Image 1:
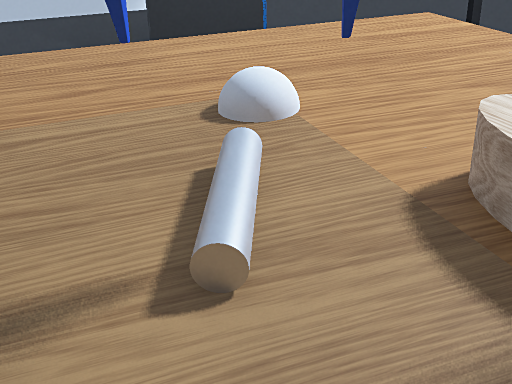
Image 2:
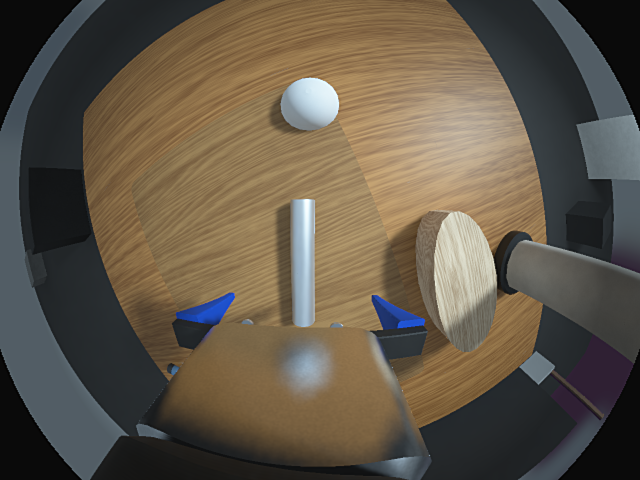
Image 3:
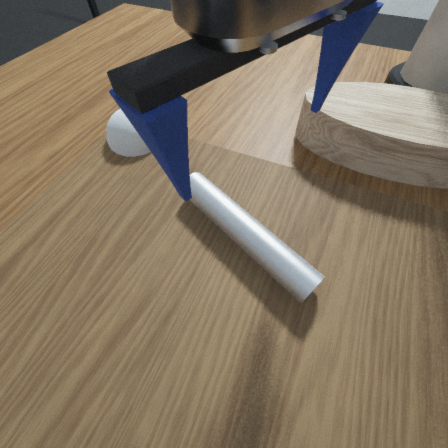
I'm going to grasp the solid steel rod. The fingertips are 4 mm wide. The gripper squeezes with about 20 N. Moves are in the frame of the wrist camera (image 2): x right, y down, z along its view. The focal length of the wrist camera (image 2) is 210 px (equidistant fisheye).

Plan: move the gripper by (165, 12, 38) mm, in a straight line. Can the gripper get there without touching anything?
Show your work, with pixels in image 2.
Path of the gripper's tip: (301, 298) to (475, 288)
Height above the table: 83 mm to 50 mm
Nothing is in the way.
Answer: Yes
